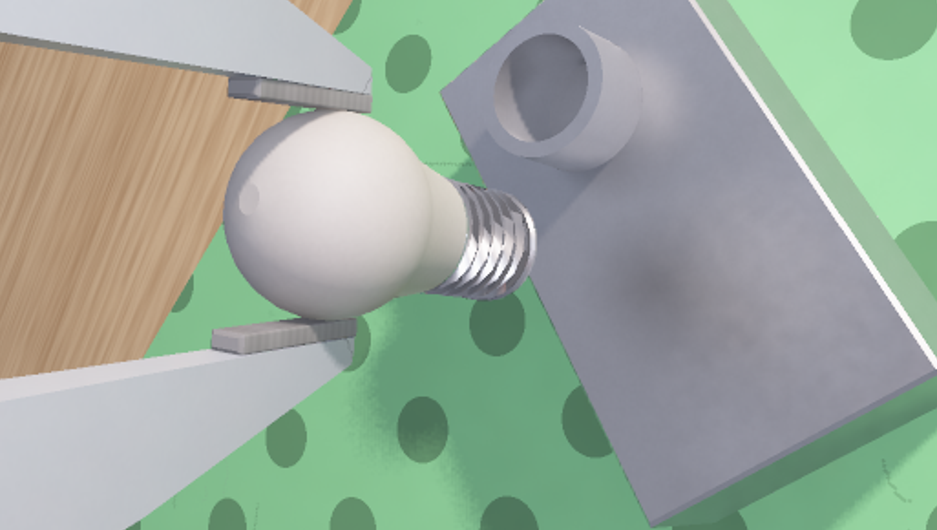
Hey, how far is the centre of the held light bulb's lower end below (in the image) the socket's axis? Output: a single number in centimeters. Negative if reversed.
2.6

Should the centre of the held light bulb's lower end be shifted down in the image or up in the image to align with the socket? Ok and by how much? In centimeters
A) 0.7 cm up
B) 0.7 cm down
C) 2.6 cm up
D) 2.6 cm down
C

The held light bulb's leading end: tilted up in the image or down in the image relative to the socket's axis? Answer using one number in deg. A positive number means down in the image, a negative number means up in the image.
-1

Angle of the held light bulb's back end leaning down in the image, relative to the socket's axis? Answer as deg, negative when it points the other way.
1

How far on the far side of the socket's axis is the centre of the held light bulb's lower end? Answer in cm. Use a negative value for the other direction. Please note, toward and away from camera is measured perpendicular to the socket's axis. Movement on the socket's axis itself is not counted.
-0.9

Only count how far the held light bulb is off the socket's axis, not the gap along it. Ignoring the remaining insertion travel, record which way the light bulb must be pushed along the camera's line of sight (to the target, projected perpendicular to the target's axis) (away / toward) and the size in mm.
Away, 9 mm

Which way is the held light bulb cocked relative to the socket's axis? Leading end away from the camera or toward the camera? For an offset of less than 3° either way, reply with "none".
none

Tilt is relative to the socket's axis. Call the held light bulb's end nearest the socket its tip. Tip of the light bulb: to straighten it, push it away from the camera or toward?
Away

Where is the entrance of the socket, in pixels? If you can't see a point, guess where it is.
(539, 87)

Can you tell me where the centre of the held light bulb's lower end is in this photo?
(494, 246)

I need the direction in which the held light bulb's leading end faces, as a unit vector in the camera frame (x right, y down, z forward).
[0.72, 0.16, 0.68]

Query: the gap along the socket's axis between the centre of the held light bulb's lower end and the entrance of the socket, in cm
1.1

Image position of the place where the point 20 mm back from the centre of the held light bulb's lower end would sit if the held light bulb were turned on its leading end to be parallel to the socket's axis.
(409, 227)

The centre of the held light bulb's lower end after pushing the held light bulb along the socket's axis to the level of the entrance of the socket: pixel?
(534, 256)
